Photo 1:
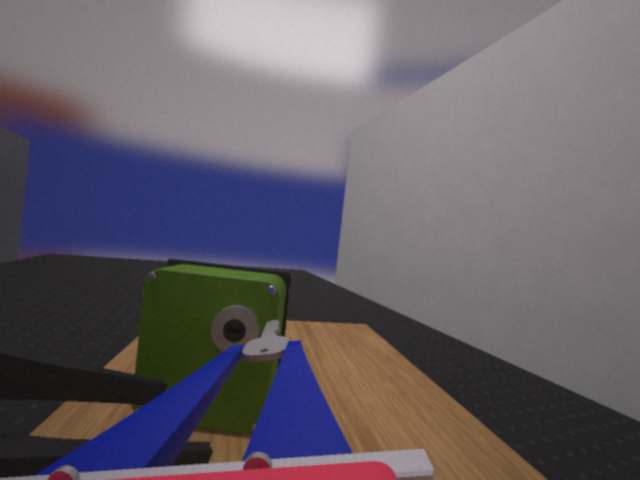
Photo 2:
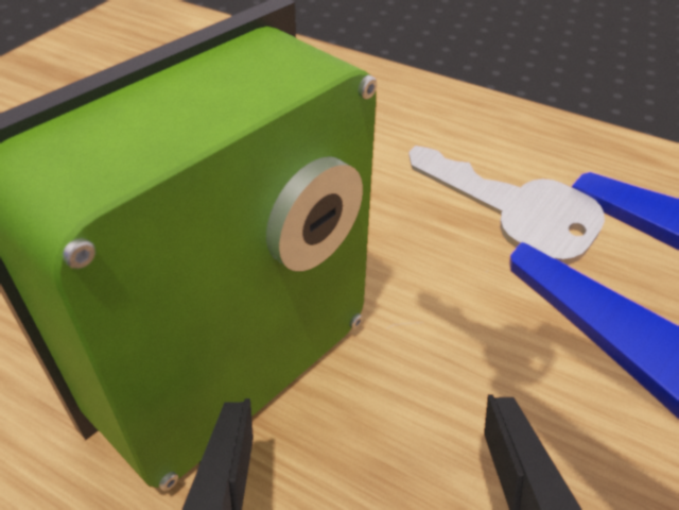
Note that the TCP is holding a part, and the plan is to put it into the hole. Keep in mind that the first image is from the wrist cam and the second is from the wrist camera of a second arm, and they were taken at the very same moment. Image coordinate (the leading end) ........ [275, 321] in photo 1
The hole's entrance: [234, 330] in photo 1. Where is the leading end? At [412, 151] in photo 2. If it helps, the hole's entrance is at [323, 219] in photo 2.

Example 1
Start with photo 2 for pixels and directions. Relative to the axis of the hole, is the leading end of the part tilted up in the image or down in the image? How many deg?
down, 1 degree
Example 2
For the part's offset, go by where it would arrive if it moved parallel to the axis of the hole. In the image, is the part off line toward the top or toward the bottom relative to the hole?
Toward the top
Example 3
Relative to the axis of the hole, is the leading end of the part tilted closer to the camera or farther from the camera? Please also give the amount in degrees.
closer, 4 degrees
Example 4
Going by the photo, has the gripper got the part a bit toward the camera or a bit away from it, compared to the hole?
A bit away from the camera, 10.1 mm.
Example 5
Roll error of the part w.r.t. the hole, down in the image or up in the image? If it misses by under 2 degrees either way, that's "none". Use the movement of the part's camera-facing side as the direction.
down
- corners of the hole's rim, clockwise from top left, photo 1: [227, 327], [242, 329], [241, 333], [226, 331]
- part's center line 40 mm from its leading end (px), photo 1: [266, 348]
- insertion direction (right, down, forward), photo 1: [0.02, -0.01, 1.00]
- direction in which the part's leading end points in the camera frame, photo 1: [-0.05, -0.05, 1.00]
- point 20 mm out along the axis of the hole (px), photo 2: [383, 258]
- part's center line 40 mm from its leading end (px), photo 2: [554, 222]
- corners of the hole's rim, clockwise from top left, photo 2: [309, 225], [335, 206], [335, 214], [309, 232]
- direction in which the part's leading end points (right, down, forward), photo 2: [-0.78, -0.48, 0.41]
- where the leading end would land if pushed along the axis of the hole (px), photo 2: [391, 140]
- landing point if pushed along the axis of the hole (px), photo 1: [277, 318]
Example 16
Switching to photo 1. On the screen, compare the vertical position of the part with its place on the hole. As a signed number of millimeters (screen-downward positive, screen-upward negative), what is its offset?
-7.9 mm
